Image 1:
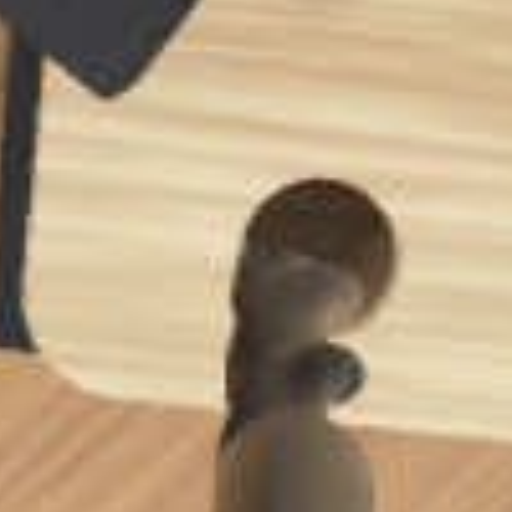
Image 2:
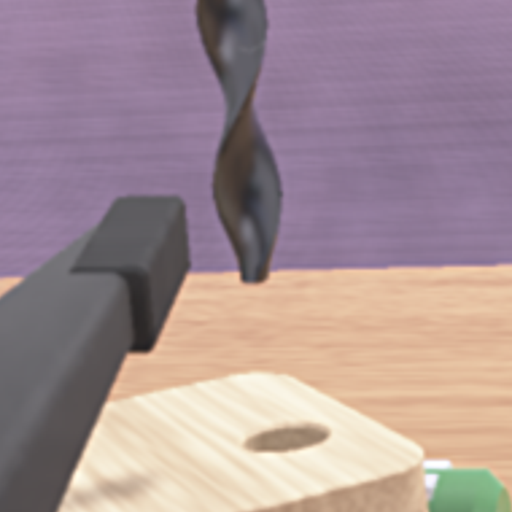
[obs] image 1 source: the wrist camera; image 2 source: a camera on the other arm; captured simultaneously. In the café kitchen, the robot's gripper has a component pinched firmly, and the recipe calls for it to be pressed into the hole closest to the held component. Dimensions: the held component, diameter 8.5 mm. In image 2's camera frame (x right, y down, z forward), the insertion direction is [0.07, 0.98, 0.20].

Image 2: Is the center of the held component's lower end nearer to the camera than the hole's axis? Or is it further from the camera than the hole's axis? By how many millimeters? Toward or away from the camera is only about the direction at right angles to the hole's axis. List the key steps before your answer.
Image 2: leading end at x=254, y=276, hole at x=284, y=436
Image 1: leading end at x=296, y=283, hole at x=318, y=256
Let g be the gap along the axis, d the offset away from image 2's camera, and s the offset to the right in image 2
s ≈ -1.8 mm
In image 2 it looks 20.0 mm out along the axis: 0.95 g + 0.32 d = 20.0
In image 1 it looks -1.6 mm across the axis (right is positive): 0.84 d - 0.54 s = -1.6
Solving: g = 22.1 mm, d = -3.1 mm
Final answer: Nearer, 3.1 mm

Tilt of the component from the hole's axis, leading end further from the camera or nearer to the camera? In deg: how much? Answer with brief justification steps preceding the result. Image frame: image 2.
If it were straight, the component would be seen about 77° from end-on
It's seen about 77° from end-on
Its back end leans 77 - 77 = 0°
Final answer: 0°

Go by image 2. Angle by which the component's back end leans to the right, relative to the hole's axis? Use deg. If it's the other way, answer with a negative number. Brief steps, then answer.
Leading end at x=254, y=276
30 mm back along its center line: x=233, y=34
If it were straight, that would be at x=232, y=33
The difference has a component of 1.2 px to the right
At about 8.41 px/mm, that's 1.2 / 8.41 = 0.1 mm
Its back end leans asin(0.1 / 30) = 0° that way
Final answer: 0

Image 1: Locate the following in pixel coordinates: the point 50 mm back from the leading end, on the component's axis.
x=293, y=491

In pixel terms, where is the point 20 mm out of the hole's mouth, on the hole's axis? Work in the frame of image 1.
x=323, y=321

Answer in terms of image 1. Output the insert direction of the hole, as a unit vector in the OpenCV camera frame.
[0.02, -0.32, 0.95]

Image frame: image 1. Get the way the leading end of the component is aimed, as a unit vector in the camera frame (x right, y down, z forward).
[0.03, -0.32, 0.95]

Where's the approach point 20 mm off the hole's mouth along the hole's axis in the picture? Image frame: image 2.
x=270, y=285

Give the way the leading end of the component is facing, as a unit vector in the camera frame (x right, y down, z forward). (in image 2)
[0.06, 0.98, 0.21]

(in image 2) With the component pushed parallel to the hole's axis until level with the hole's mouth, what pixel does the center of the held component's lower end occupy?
x=270, y=446

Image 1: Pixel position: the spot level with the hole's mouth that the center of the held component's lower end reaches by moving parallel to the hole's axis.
x=293, y=214
